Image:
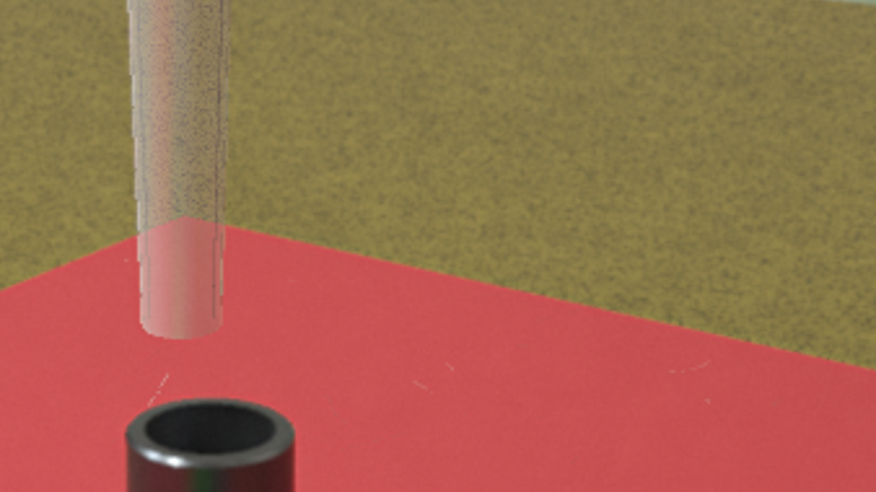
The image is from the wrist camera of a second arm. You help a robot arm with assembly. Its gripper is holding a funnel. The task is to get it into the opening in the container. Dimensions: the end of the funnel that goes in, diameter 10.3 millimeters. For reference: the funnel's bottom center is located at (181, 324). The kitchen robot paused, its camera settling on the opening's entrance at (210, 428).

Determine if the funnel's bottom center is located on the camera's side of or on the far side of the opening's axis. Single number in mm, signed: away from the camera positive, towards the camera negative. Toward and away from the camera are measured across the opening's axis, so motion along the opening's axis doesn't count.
5.8

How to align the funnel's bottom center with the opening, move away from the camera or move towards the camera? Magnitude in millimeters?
5.8 mm towards

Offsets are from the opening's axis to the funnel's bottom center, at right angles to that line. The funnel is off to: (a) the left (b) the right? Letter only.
a

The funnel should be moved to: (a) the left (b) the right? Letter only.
b

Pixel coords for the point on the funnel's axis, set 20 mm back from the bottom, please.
(180, 136)

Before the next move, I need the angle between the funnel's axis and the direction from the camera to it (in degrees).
69.4

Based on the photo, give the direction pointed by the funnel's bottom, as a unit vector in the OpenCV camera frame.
[0.01, 0.92, 0.39]

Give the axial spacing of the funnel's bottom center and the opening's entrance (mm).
9.2

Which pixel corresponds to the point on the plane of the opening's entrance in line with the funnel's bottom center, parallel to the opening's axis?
(182, 406)
